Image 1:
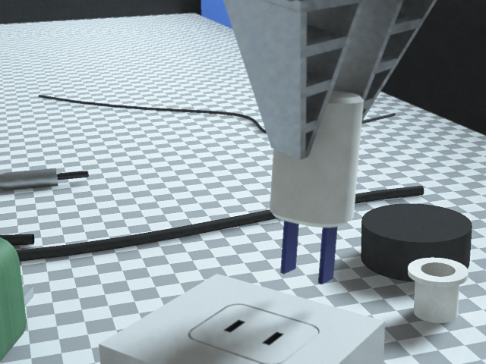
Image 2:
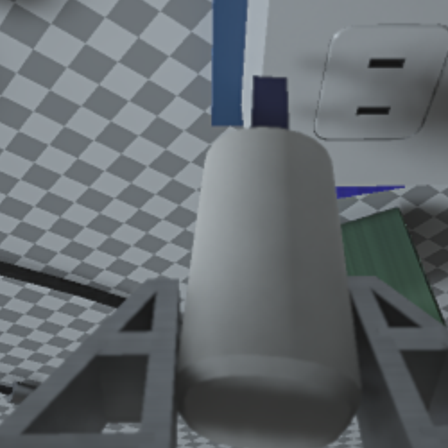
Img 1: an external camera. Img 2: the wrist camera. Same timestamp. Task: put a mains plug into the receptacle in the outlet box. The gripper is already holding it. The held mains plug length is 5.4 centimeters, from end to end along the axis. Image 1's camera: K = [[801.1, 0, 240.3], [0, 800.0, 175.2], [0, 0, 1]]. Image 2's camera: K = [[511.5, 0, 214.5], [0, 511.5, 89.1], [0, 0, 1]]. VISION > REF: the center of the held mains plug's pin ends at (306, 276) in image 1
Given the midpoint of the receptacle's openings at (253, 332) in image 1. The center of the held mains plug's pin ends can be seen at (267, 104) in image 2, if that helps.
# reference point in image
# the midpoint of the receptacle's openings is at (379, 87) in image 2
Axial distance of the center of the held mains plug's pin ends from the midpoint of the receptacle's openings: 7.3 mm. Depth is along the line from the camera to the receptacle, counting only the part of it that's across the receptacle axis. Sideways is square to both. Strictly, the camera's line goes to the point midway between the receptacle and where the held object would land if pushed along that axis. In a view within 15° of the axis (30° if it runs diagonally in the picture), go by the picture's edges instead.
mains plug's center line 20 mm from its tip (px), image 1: (311, 210)
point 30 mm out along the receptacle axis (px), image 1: (251, 229)
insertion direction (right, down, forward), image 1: [0.03, 0.95, 0.31]
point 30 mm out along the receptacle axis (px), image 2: (432, 203)
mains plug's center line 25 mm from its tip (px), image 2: (266, 208)
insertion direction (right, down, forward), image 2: [-0.04, -0.63, 0.77]
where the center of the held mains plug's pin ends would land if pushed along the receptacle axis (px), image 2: (262, 81)
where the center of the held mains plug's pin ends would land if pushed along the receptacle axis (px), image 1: (306, 299)
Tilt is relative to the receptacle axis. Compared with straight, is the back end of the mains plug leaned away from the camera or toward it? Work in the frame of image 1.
Away from the camera
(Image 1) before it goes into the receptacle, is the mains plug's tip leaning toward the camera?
yes
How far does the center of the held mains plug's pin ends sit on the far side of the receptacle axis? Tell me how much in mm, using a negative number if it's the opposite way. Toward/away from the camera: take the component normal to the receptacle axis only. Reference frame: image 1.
+19.5
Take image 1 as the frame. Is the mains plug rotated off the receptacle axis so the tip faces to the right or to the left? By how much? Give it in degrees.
4 degrees left
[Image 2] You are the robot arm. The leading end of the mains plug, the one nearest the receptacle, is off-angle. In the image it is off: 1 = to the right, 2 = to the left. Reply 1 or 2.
1
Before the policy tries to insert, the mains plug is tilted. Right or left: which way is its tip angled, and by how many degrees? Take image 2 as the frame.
Right, 6 degrees
